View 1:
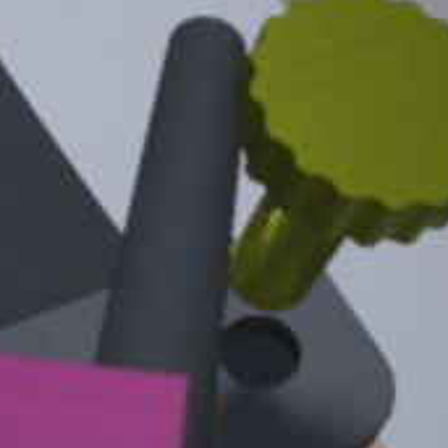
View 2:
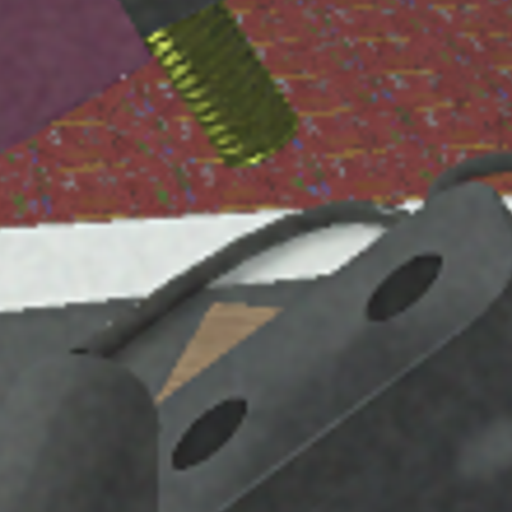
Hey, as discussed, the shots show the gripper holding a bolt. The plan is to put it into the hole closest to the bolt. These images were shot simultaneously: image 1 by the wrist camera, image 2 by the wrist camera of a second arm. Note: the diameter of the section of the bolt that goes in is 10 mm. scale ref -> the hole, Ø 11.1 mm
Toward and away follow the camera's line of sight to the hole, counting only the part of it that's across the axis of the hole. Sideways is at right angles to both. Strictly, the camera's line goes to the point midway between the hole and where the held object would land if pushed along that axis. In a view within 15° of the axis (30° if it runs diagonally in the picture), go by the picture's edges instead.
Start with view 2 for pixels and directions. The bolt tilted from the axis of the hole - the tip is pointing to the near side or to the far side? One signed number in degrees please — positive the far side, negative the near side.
6
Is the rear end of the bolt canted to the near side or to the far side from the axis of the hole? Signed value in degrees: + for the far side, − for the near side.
-6
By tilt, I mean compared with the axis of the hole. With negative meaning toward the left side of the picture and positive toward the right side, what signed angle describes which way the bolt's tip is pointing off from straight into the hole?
-7°
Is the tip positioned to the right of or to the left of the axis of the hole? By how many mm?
Left, 2 mm
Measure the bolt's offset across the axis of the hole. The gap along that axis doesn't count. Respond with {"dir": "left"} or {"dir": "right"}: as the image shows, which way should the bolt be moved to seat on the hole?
{"dir": "right"}
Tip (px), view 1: [267, 275]
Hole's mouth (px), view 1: [259, 351]
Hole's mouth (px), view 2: [403, 286]
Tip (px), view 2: [262, 142]
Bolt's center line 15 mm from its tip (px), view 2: [194, 35]
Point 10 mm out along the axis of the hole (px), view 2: [351, 225]
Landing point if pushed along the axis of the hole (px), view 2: [391, 294]
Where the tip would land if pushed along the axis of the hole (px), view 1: [247, 354]
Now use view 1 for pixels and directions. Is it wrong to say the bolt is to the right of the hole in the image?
Yes
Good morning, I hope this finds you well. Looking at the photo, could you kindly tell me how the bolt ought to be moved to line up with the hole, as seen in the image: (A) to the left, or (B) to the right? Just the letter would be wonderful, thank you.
B
